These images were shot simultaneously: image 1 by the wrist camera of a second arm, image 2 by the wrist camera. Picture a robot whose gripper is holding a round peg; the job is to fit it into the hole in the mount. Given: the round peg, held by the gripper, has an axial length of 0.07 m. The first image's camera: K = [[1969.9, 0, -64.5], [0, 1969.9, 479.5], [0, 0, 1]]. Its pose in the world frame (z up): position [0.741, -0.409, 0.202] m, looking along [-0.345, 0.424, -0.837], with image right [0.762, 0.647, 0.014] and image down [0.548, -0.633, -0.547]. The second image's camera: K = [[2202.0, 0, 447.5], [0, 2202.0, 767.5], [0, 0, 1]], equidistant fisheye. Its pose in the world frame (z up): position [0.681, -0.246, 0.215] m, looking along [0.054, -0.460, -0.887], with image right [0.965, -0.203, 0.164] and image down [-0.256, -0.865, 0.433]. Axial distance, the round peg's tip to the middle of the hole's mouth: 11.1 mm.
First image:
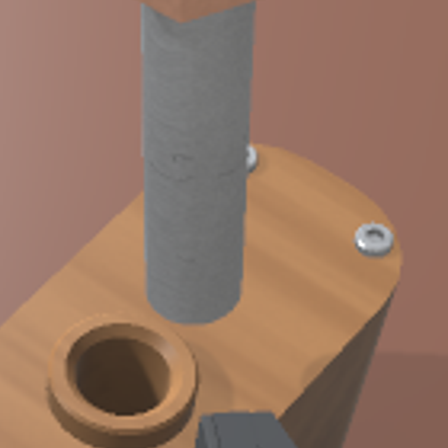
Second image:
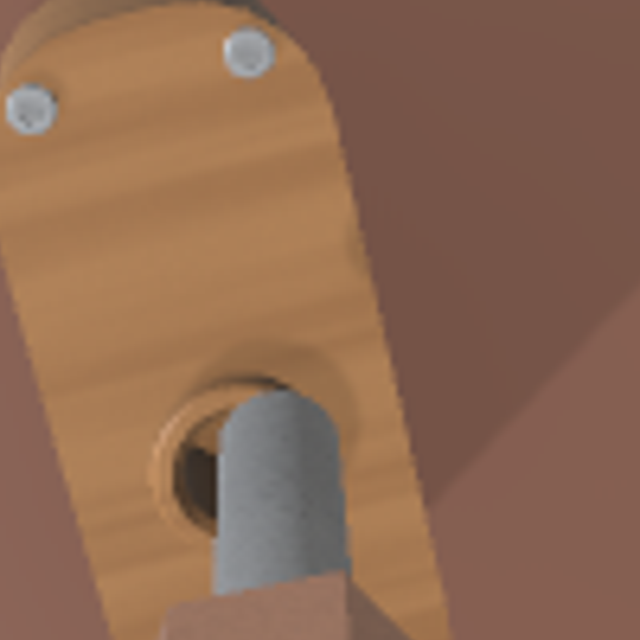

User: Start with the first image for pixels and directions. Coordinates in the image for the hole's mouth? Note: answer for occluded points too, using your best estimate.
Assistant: (124, 370)
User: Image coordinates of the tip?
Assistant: (193, 287)
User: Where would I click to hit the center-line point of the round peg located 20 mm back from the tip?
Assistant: (195, 143)
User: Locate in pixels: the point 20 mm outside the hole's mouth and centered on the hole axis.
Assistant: (144, 242)
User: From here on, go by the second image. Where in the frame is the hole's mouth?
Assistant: (243, 474)
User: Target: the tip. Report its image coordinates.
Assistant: (279, 447)
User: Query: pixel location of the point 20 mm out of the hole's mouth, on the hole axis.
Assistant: (264, 557)
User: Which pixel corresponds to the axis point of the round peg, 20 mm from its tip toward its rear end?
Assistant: (282, 554)
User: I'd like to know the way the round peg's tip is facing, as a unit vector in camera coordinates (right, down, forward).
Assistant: [-0.08, -0.50, 0.86]
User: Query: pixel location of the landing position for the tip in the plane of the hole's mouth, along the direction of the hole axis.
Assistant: (266, 407)
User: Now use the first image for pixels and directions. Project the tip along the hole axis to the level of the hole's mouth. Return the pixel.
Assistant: (180, 356)
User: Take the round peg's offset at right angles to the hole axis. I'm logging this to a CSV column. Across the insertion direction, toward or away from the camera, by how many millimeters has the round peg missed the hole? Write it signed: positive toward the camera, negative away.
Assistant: -3.0
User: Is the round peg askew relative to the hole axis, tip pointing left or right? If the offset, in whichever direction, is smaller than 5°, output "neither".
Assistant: right
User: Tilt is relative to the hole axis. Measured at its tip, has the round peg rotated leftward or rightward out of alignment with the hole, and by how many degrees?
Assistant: Rightward, 6°
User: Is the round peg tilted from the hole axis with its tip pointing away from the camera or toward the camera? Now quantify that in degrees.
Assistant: 0°
